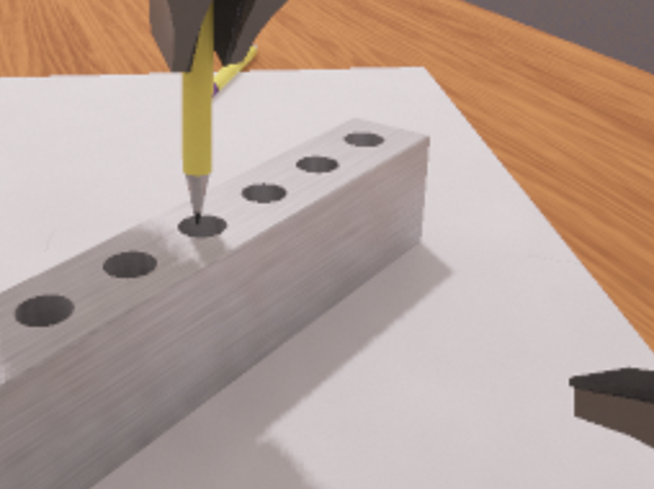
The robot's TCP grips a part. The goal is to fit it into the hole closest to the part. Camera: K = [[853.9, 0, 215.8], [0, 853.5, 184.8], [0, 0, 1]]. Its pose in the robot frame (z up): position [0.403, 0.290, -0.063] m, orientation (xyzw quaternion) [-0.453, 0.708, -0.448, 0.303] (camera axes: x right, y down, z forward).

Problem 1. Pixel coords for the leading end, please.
[197, 224]

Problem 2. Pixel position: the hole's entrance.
[202, 225]

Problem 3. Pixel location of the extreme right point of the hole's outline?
[227, 225]

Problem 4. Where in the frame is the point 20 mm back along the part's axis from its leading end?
[197, 146]

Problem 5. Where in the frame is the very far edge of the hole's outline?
[201, 214]

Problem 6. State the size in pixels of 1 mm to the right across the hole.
4.0

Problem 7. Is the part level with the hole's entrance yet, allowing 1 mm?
yes

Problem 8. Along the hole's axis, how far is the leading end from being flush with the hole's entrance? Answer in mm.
0.2 mm

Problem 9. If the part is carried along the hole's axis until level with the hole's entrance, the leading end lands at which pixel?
[197, 224]

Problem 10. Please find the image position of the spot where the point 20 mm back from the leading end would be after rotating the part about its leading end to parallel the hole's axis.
[194, 149]

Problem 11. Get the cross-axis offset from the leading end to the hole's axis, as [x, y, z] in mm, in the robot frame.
[-1.0, -0.9, 0.0]

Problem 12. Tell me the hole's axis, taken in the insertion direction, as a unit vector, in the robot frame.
[0.00, 0.00, -1.00]

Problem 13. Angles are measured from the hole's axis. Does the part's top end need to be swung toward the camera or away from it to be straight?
The top end needs to be swung toward the camera.

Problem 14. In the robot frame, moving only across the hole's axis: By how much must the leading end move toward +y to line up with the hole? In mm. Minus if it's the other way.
-0.9

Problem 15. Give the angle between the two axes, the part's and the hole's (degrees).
7
